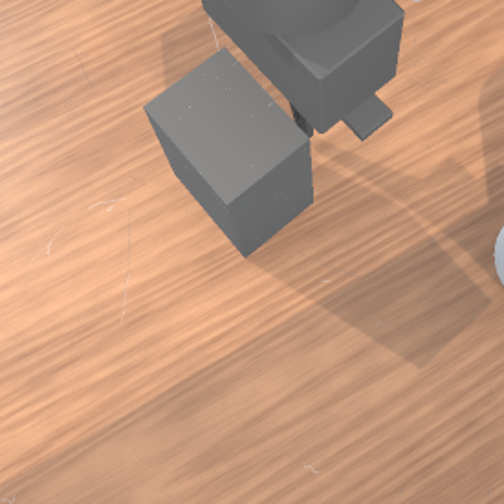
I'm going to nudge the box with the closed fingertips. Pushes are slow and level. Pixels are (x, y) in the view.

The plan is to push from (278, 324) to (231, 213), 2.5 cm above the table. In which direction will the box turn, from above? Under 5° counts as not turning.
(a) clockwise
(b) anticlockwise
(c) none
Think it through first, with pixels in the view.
In the view, it goes mostly up.
The center of mass is at (235, 158). Projected to the push's height, it's at (239, 172).
The push's line passes left of the center of mass.
Pushing up, left of the center of mass, turns it clockwise.
Answer: a
